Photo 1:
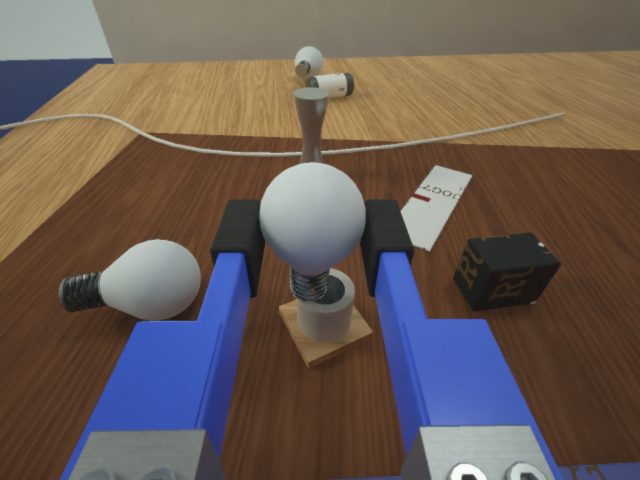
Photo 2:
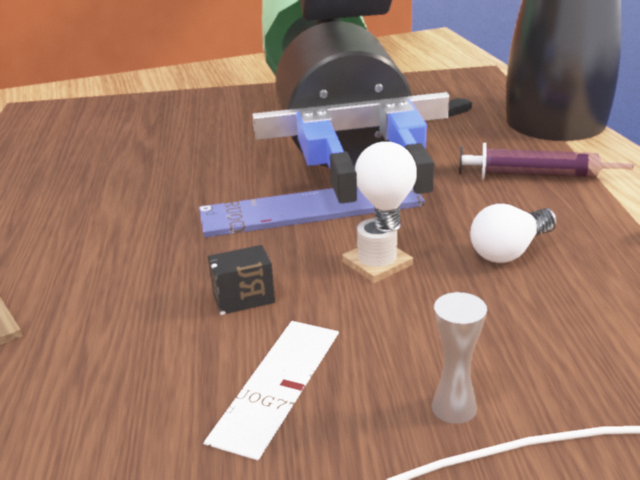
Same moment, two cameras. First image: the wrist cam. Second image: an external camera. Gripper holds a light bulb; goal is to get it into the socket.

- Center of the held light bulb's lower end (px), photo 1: (308, 288)
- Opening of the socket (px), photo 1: (325, 288)
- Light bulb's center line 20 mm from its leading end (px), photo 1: (311, 247)
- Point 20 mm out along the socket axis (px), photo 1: (326, 248)
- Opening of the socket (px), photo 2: (377, 227)
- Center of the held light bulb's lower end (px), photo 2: (387, 225)
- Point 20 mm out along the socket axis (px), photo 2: (376, 195)
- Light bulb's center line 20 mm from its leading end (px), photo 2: (386, 193)
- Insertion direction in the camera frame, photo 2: [0.04, 0.85, 0.52]
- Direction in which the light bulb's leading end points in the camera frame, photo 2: [0.09, 0.84, 0.54]
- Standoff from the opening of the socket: 0.5 mm
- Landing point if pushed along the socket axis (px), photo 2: (387, 226)
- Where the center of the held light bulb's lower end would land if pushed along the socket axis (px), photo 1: (308, 288)
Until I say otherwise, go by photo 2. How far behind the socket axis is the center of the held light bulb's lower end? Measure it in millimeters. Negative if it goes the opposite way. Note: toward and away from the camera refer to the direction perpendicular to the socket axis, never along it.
1.4
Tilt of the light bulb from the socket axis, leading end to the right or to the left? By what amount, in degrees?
2° right
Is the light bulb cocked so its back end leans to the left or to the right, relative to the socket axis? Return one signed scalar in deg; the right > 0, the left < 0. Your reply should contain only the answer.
-2
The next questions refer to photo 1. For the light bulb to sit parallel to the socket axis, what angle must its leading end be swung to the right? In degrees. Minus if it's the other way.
3
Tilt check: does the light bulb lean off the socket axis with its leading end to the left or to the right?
Left
